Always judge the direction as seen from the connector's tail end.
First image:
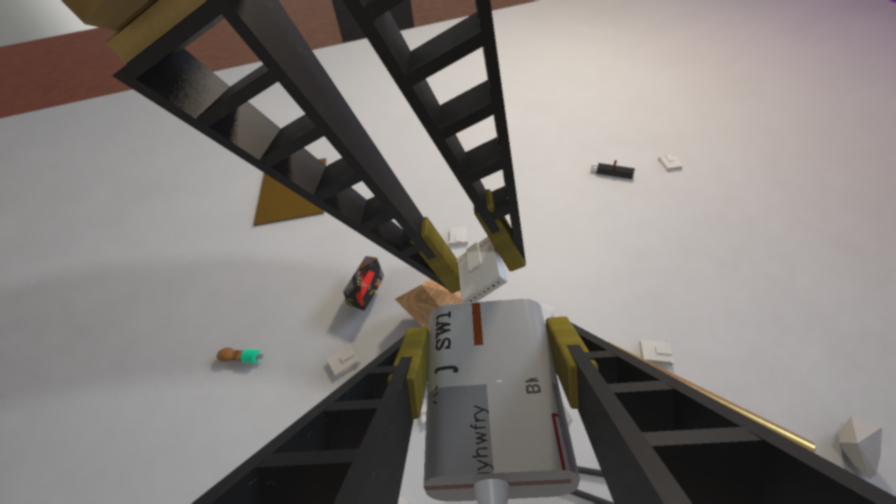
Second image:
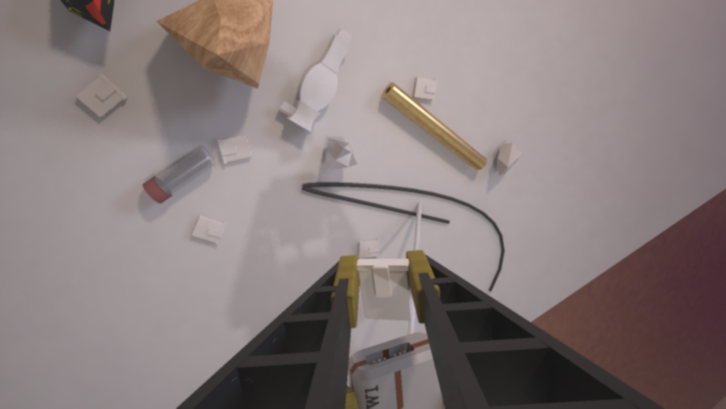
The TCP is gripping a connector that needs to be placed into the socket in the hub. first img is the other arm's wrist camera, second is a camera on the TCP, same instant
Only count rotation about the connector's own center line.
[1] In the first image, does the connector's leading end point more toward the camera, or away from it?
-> Toward
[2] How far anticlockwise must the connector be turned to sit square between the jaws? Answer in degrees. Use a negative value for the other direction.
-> 15
